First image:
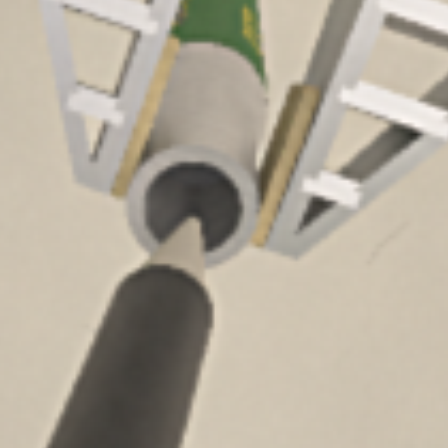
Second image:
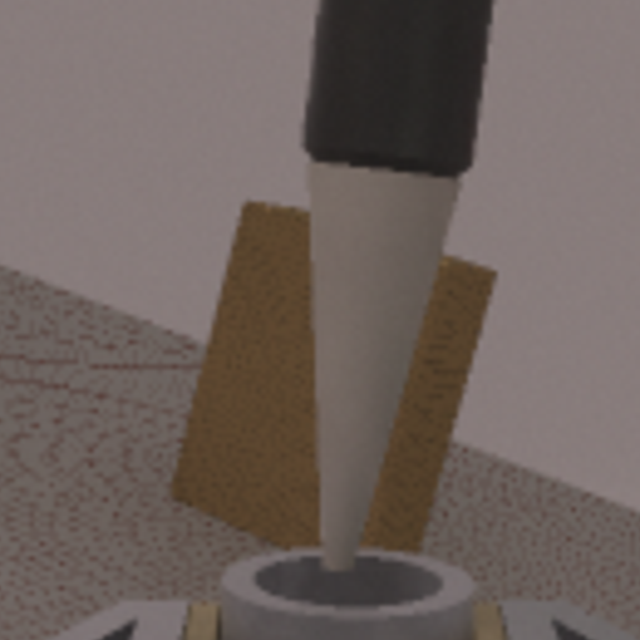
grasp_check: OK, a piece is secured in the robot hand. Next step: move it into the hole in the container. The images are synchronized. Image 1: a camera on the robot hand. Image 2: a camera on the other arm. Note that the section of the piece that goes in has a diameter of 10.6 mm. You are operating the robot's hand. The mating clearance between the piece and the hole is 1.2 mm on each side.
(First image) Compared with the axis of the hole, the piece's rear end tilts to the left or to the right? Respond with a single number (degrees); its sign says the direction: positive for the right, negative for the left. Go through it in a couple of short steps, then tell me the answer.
Tip at (192, 225)
50 mm back along its center line: (132, 399)
If it were straight, that would be at (180, 405)
The difference has a component of 48.4 px to the left
At about 10.22 px/mm, that's 48.4 / 10.22 = 4.7 mm
Its rear end leans asin(4.7 / 50) = 5° that way, so its tip points to the right
=> -5
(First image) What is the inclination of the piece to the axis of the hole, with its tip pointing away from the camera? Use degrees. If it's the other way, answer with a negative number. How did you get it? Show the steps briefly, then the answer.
If it were straight, the piece would be seen about 21° from end-on
It's seen about 21° from end-on
Its rear end leans 21 - 21 = 0°
=> 0
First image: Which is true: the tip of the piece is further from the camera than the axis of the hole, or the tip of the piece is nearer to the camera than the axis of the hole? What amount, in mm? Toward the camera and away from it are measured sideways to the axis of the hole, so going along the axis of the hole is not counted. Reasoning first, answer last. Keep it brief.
The first image: tip at (192, 225), hole at (192, 208)
The second image: tip at (337, 567), hole at (348, 579)
Let g be the gap along the axis, d the offset away from the first image's camera, and s the offset to the right in the first image
s ≈ 0.1 mm
In the first image it looks 2.2 mm out along the axis: 0.34 g + 0.94 d = 2.2
In the second image it looks 0.8 mm out along the axis: 0.96 g + 0.26 d - 0.08 s = 0.8
Solving: g = 0.2 mm, d = 2.3 mm
=> 2.3 mm further
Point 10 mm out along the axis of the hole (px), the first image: (190, 236)
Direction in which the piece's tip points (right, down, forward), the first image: [0.20, -0.36, 0.91]
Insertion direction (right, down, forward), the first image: [0.10, -0.37, 0.92]
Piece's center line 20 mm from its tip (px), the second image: (371, 283)
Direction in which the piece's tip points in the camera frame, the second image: [-0.12, 0.99, 0.10]
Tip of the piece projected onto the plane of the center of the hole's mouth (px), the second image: (337, 571)
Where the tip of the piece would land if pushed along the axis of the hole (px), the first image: (192, 224)
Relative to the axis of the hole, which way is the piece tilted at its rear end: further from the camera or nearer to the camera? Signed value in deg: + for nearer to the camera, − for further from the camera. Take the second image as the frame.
-2
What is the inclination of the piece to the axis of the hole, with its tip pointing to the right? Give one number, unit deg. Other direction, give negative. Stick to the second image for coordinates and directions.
-5
